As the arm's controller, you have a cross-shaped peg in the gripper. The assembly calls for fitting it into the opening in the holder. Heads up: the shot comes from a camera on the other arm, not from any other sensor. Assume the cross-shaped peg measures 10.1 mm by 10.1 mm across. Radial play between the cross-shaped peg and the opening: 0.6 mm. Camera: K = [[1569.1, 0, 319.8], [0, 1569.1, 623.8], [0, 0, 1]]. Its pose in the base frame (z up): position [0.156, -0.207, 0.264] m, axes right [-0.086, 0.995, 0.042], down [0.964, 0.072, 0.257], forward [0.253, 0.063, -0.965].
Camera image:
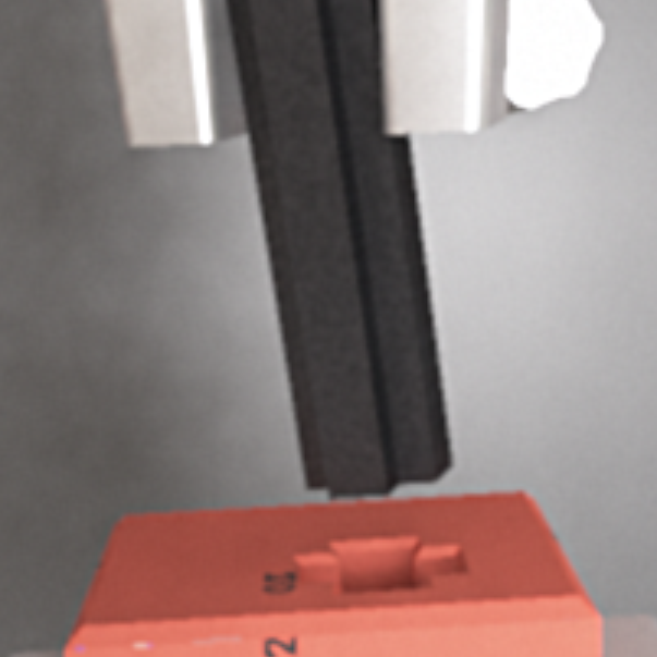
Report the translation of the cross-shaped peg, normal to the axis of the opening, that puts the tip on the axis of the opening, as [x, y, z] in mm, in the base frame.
[0.5, -0.7, 5.1]
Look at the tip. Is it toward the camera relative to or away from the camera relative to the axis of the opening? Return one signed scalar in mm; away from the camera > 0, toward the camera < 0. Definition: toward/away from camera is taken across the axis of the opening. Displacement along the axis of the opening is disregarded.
5
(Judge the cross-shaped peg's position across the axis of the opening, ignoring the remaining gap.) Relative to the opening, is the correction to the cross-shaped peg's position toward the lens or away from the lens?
Toward the lens
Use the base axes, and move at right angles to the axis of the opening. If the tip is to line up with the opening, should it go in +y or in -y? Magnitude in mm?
1 mm -y
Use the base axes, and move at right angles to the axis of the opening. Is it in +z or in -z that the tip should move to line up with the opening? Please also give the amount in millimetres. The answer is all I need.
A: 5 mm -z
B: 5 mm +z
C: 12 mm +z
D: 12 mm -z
B
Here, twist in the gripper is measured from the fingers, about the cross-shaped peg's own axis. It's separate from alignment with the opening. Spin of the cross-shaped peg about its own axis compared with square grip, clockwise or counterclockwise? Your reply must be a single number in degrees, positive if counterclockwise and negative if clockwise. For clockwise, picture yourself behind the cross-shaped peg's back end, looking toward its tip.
-5
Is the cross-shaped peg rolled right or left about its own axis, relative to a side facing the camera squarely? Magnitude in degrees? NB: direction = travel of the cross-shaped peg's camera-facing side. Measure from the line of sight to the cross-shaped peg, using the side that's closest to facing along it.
20° left
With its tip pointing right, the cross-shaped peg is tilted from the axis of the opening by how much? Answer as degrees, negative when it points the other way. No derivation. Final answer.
5
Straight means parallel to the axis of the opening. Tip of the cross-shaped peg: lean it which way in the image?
Left
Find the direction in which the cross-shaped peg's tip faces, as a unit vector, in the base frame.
[0.97, 0.24, -0.07]
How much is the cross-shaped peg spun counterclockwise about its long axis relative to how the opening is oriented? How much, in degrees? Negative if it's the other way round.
-21
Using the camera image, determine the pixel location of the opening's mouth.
[378, 564]
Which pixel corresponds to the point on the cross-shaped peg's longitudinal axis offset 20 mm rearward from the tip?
[339, 201]
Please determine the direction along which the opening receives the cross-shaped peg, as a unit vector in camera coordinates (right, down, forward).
[0.06, 0.94, 0.33]
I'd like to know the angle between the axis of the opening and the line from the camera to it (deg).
73
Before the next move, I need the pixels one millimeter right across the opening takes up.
13.9
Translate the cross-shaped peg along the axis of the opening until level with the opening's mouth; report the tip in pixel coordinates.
[383, 543]
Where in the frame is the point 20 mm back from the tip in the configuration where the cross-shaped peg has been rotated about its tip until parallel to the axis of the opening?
[366, 199]
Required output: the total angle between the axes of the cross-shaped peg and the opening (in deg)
5
